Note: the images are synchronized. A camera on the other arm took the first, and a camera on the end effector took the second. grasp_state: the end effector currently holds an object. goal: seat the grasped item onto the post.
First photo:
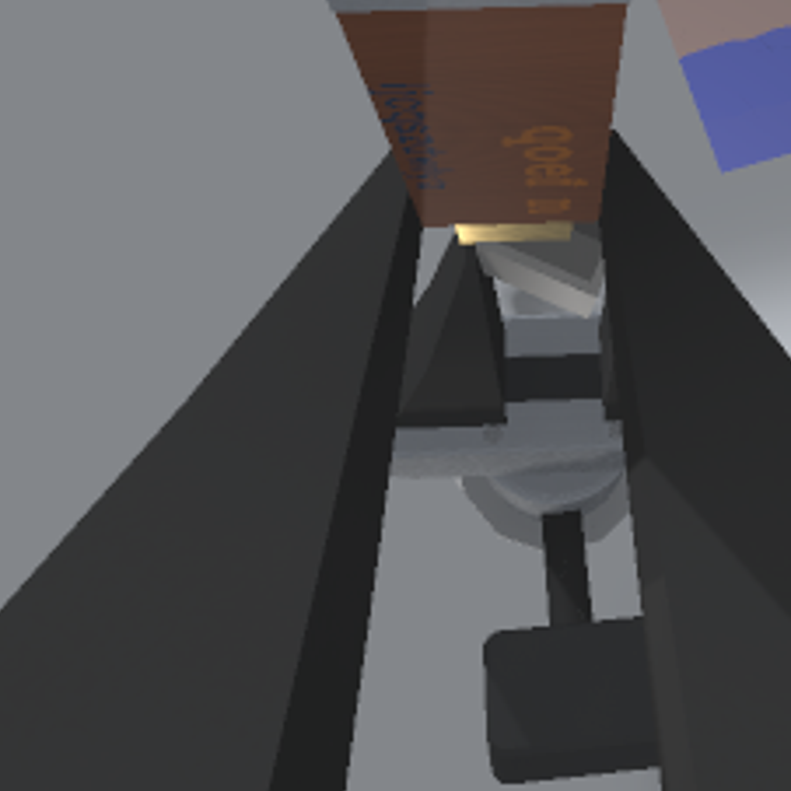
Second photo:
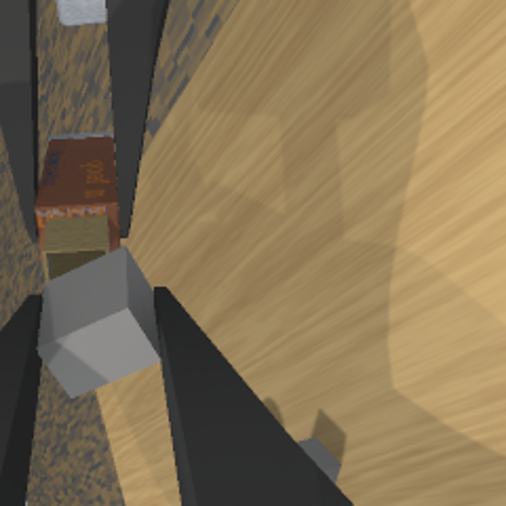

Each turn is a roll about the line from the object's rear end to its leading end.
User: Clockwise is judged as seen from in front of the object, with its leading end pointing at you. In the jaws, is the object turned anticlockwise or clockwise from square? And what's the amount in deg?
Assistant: clockwise, 25 degrees
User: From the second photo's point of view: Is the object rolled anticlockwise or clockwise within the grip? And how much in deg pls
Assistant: anticlockwise, 25 degrees
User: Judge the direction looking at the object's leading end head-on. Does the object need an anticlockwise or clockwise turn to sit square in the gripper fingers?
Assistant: anticlockwise
